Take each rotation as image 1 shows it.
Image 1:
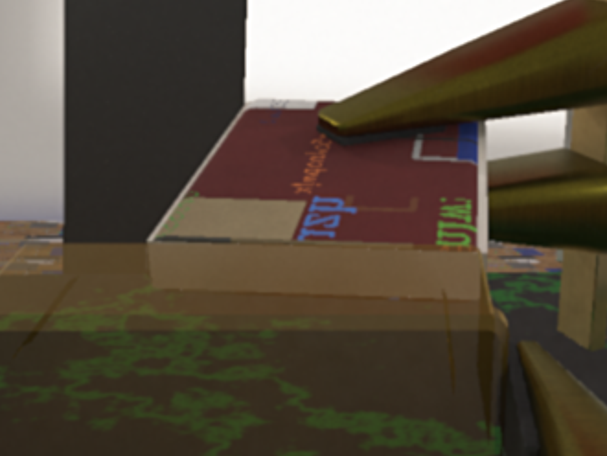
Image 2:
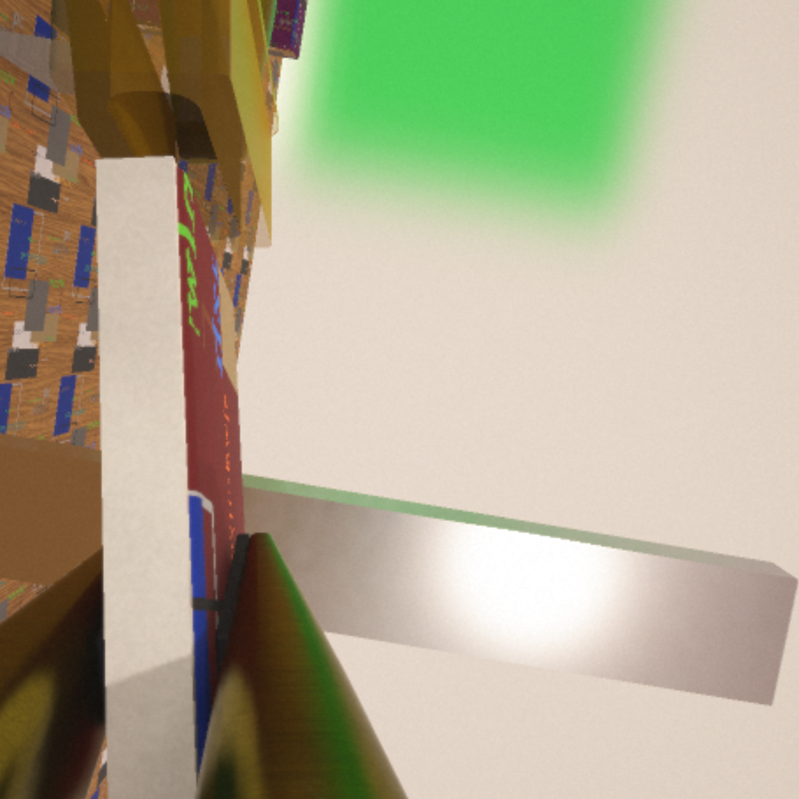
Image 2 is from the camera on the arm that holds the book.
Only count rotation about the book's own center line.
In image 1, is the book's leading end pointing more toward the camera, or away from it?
toward

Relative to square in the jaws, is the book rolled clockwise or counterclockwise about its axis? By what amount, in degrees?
0°
